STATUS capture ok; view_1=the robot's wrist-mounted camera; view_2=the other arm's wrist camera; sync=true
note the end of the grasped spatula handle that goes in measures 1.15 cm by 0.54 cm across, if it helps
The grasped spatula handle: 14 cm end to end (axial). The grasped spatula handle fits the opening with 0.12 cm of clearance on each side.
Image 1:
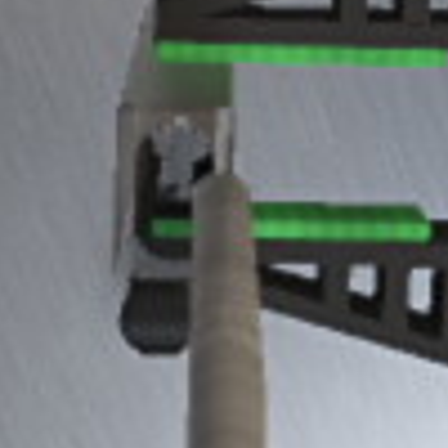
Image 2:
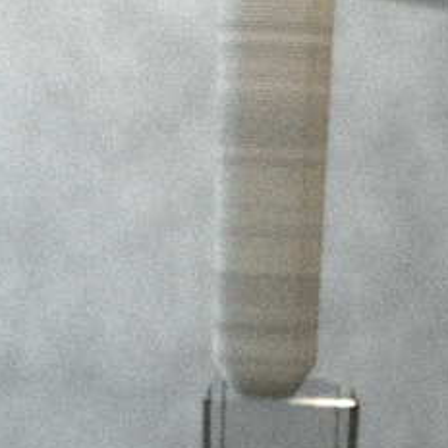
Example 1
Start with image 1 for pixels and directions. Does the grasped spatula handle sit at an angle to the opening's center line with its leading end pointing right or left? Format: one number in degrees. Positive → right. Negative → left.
-1

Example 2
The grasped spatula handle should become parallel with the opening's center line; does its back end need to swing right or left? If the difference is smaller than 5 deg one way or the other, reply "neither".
neither

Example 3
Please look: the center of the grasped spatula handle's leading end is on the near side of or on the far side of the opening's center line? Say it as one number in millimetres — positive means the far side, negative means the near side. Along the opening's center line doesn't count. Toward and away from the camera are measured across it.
1.9

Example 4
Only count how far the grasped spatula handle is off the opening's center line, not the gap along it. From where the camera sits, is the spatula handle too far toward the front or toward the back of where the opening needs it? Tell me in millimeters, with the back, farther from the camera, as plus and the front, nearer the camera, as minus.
+1.9 mm
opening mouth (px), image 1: (173, 194)
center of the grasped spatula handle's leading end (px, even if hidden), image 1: (220, 216)
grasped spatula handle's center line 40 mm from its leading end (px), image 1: (224, 379)
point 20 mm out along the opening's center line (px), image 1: (165, 262)
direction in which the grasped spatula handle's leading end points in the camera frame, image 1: [0.01, -0.28, 0.96]
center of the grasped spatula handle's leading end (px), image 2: (263, 394)
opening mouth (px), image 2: (281, 385)
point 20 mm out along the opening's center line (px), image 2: (288, 213)
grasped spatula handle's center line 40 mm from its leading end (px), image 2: (276, 10)
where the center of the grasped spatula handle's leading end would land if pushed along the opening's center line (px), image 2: (263, 395)
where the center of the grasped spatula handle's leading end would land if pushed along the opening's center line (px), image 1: (220, 216)
